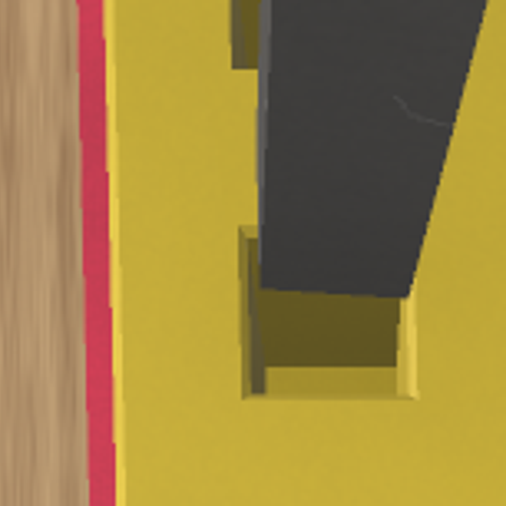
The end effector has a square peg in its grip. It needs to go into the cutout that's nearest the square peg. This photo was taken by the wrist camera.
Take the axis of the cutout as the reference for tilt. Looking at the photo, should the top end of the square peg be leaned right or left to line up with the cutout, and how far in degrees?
Left, 6°
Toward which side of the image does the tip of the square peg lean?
Left
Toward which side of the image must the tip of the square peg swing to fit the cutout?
Right
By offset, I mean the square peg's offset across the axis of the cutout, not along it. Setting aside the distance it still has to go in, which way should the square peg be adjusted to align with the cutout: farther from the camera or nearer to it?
Nearer
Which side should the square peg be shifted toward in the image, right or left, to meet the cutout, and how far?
Left, 0.7 mm
